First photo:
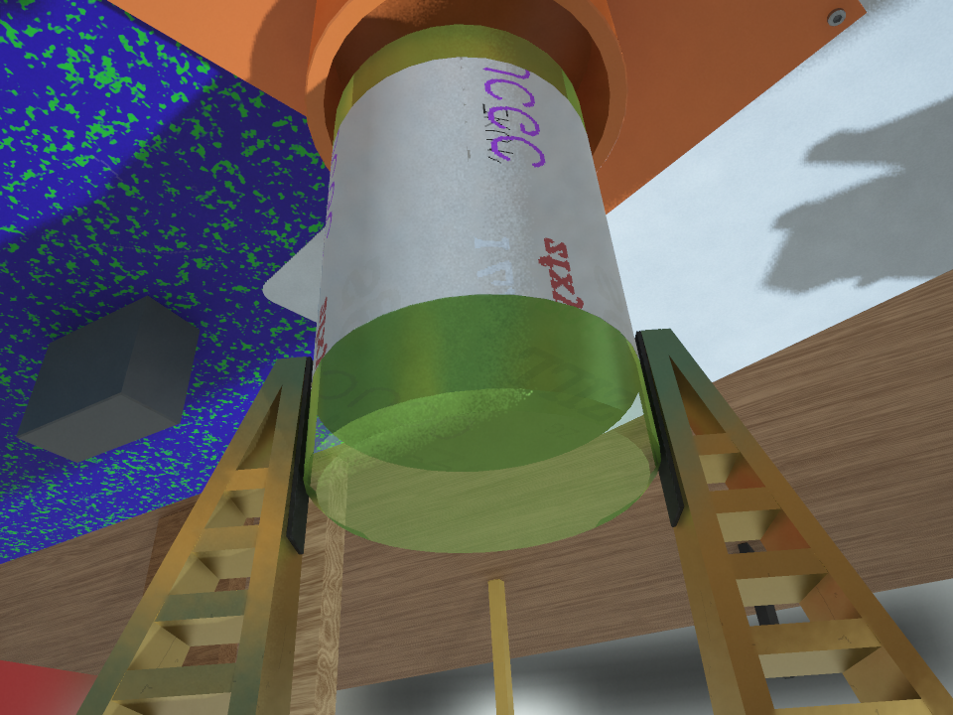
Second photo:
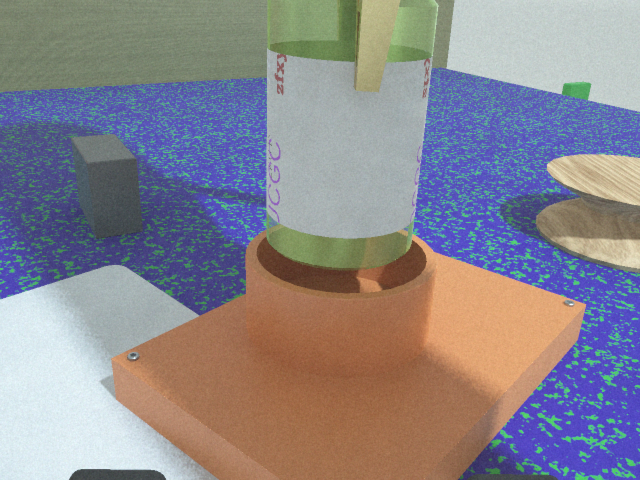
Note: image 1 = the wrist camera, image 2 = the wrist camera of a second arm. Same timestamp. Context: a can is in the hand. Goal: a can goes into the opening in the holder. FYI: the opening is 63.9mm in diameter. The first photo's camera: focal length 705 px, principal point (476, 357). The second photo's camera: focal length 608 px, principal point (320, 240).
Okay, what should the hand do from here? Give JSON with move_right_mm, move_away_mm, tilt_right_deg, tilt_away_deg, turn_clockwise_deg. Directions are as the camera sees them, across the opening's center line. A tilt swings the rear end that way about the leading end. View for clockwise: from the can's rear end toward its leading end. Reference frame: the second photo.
{"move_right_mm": 1.4, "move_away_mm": -2.1, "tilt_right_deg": 0, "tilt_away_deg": 0, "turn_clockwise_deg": 0}
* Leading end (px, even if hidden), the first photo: (459, 136)
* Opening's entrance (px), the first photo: (467, 120)
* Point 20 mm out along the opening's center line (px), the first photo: (472, 180)
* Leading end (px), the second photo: (338, 239)
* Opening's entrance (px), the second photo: (341, 252)
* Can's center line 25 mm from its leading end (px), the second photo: (342, 176)
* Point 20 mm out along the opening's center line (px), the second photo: (344, 202)
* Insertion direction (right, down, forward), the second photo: [-0.04, 0.91, 0.41]
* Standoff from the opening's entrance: 4.0 mm
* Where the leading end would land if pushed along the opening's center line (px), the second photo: (338, 249)
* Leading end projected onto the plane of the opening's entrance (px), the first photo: (458, 125)

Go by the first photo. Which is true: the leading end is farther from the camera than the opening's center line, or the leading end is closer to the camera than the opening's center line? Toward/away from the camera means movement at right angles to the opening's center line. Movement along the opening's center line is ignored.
Farther

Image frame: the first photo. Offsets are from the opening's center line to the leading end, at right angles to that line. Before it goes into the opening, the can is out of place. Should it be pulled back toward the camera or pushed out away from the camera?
Pulled back
